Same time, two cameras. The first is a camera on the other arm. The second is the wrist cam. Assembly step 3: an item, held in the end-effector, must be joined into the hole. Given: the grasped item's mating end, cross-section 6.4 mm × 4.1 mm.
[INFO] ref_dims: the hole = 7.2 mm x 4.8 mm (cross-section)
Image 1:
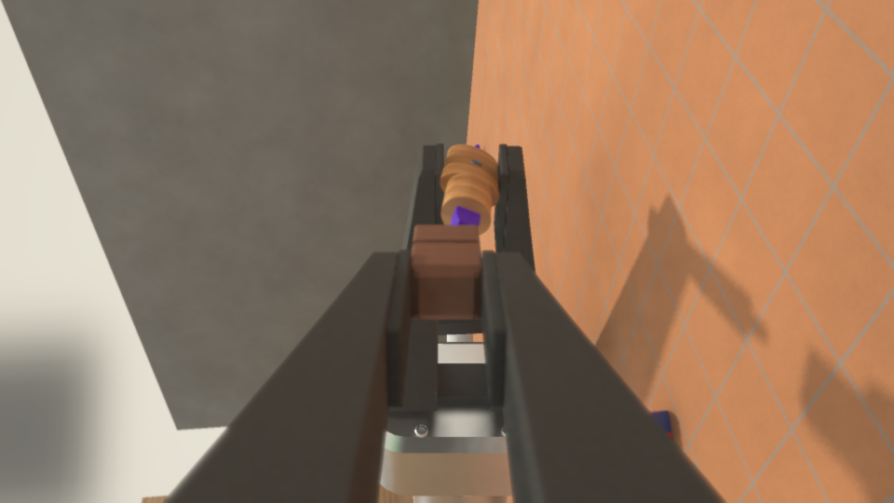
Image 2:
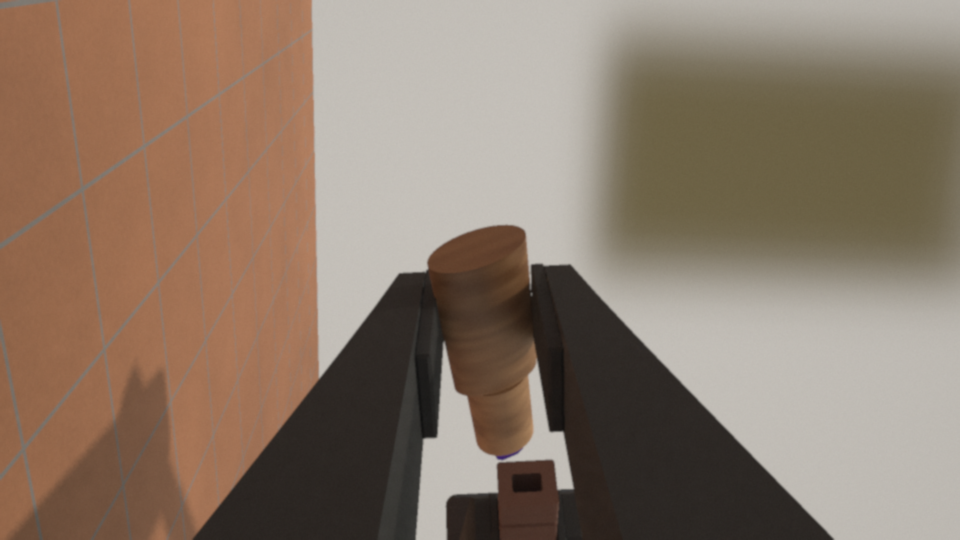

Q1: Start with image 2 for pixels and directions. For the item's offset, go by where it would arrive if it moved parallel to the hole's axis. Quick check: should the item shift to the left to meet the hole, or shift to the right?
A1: It should shift to the right.

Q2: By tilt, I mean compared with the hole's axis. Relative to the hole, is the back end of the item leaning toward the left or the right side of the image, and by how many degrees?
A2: Toward the left side, 4 degrees

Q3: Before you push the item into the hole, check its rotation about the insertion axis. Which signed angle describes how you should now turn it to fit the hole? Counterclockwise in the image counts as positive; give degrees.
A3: -21°

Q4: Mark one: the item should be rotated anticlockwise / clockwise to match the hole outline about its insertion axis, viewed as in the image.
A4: clockwise

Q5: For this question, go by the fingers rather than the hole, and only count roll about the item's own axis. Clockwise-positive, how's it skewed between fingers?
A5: -21°

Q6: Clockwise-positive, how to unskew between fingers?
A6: +21°

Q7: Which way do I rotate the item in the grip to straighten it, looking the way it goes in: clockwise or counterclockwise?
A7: clockwise
